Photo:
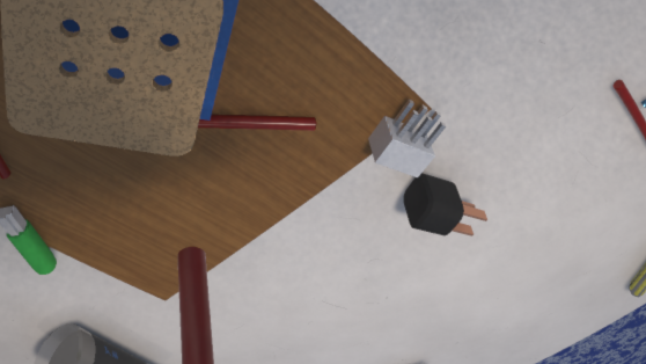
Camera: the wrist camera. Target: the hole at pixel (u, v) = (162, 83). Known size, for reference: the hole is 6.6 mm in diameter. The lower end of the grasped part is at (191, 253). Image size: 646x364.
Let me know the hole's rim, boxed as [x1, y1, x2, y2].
[152, 75, 172, 91]
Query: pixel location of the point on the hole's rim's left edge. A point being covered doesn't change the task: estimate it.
(152, 82)
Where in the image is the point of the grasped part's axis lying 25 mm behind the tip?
(197, 353)
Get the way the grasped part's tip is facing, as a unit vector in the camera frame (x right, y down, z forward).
[-0.06, -0.72, 0.69]
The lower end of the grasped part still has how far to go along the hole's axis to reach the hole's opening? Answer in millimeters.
74.9 mm
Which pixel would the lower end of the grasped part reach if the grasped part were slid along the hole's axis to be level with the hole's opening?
(204, 67)
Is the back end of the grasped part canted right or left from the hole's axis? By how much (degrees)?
right, 5.7°
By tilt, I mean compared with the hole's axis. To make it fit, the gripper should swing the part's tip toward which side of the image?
Right
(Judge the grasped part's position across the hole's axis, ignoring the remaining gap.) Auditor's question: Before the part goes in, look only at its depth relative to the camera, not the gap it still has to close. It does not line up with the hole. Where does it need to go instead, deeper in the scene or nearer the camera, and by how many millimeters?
Deeper in the scene, 8.3 mm
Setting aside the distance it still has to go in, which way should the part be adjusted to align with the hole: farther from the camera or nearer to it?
Farther
